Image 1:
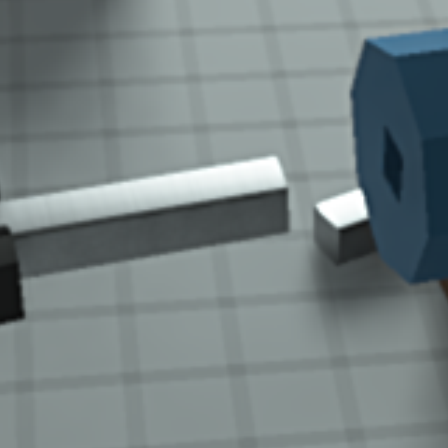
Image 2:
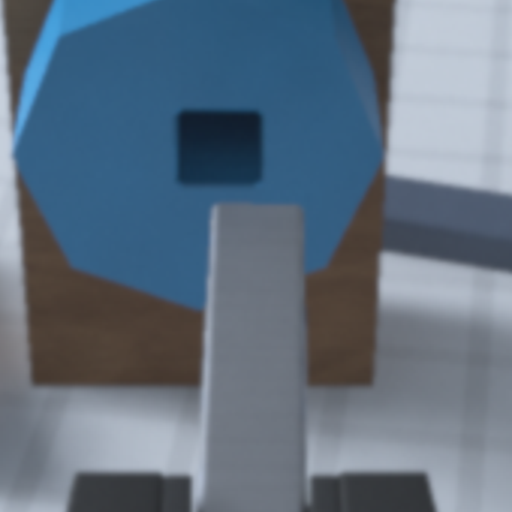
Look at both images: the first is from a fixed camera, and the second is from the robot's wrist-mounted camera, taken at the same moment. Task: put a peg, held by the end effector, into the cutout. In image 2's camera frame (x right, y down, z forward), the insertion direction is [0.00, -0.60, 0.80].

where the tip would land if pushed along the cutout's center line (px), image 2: (254, 145)
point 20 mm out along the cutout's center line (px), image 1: (265, 184)
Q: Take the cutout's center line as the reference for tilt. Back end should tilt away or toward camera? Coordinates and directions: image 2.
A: toward
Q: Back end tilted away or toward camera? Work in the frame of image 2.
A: away
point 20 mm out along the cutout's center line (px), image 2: (218, 254)
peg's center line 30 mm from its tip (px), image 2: (253, 448)
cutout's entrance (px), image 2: (219, 148)
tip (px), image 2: (257, 241)
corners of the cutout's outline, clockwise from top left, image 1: (384, 124), (402, 158), (399, 205), (381, 171)
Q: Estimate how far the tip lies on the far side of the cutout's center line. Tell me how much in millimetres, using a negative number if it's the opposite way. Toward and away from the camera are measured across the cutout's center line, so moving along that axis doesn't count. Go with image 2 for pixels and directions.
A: 0
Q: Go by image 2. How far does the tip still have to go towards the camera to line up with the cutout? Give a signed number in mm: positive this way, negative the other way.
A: 0
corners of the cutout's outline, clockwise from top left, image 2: (175, 110), (262, 110), (261, 185), (177, 185)
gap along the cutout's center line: 18 mm
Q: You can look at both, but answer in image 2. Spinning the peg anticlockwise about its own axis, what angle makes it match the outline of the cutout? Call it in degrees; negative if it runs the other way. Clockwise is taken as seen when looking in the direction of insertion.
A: 0
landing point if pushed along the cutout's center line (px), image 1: (399, 176)
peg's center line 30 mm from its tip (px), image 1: (79, 229)
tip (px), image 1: (281, 195)
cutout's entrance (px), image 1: (391, 164)
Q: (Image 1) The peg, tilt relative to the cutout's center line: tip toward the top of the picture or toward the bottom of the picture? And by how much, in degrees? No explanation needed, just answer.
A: up, 1°
